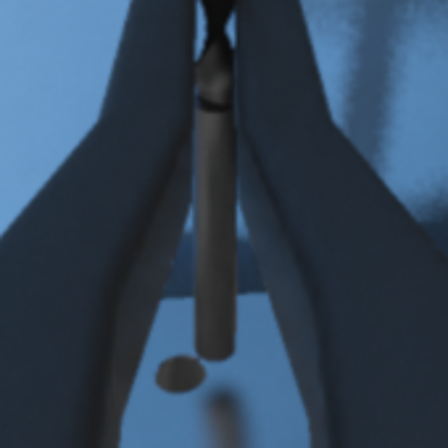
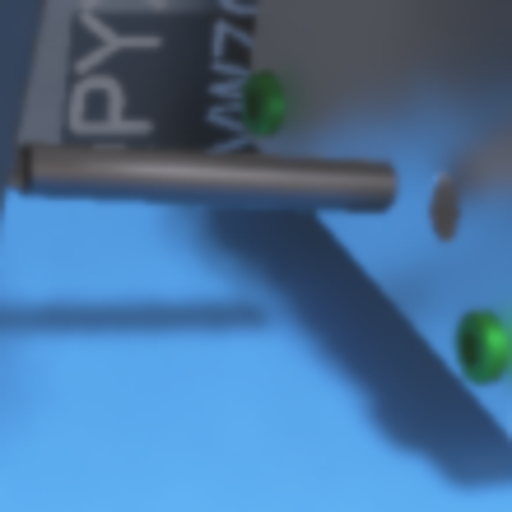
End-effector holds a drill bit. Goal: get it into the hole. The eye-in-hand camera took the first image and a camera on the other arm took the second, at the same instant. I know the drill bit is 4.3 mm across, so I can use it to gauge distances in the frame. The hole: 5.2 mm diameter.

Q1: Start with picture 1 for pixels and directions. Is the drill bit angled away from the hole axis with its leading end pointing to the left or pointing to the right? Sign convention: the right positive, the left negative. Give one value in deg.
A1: -4.8
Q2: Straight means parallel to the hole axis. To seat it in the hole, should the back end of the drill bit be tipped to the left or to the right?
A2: left
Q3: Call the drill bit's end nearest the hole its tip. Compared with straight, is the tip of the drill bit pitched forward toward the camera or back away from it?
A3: The tip is pitched back away from the camera.
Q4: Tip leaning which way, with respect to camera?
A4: Away from the camera.
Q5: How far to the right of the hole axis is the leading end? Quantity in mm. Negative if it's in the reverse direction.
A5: 3.8
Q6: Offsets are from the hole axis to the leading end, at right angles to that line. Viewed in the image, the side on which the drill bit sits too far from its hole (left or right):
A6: Right
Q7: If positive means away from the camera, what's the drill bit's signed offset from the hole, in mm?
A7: -0.6 mm
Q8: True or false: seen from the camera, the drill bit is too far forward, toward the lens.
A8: True
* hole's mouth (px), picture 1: [180, 373]
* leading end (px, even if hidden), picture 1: [215, 349]
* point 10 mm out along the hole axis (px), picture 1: [170, 290]
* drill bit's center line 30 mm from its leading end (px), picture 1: [215, 100]
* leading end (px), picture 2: [389, 187]
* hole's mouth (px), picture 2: [443, 208]
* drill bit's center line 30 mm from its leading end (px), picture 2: [25, 170]
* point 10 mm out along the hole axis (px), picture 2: [326, 220]
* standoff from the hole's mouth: 2.9 mm
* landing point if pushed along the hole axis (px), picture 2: [423, 184]
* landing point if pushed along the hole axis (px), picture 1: [217, 372]
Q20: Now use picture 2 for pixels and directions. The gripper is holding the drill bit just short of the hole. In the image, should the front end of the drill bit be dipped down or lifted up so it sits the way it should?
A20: up
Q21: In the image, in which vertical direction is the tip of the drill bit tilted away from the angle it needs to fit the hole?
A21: Down
